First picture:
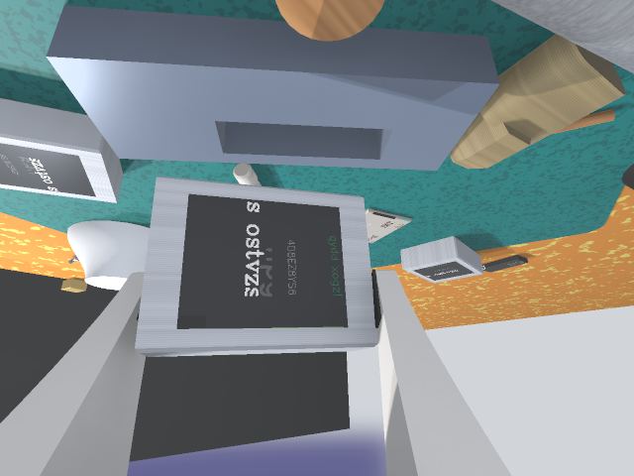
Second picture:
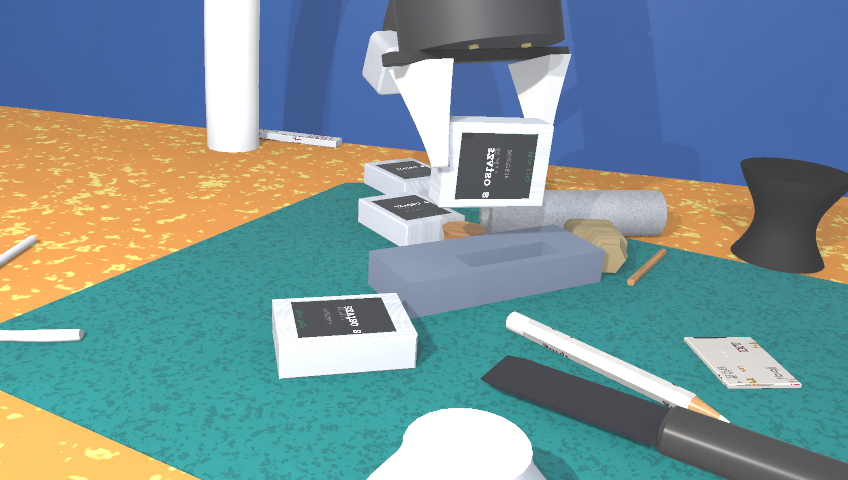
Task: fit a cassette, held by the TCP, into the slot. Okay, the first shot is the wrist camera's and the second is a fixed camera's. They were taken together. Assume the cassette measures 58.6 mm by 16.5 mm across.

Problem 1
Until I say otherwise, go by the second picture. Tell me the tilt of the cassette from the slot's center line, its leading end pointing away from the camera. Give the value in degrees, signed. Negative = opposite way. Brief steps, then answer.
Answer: If it were straight, the cassette would be seen about 73° from end-on
It's seen about 73° from end-on
Its rear end leans 73 - 73 = 0°
So: 0
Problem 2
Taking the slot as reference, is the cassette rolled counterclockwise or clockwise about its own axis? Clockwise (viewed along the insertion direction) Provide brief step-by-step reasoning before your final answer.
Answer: Across its leading end, its midline runs from [434, 203] to [533, 202]
Matched to the slot, that would run from [439, 206] to [528, 199]
So it's rolled about 11° clockwise
So: Clockwise
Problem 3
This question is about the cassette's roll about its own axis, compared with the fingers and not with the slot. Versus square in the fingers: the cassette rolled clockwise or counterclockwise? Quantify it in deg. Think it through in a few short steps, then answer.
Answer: Across its leading end, its midline runs from [434, 203] to [533, 202]
Square in the fingers, that would run from [442, 208] to [524, 197]
So it's rolled about 17° clockwise
So: 17° clockwise
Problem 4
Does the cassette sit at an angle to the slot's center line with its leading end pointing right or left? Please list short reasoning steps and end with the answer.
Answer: Leading end at [485, 203]
30 mm back along its center line: [492, 148]
If it were straight, that would be at [490, 147]
The difference has a component of 2.1 px right
At about 1.93 px/mm, that's 2.1 / 1.93 = 1.1 mm
Its rear end leans asin(1.1 / 30) = 2° that way, so its leading end points left
So: Left
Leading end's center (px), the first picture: [263, 198]
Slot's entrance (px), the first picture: [304, 141]
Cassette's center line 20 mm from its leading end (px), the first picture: [263, 261]
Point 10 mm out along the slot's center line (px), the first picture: [304, 165]
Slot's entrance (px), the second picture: [509, 253]
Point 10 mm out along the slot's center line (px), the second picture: [511, 236]
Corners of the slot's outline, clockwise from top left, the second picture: [453, 255], [543, 241], [562, 252], [471, 267]
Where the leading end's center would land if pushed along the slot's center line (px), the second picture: [480, 251]
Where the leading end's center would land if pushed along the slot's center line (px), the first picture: [267, 124]
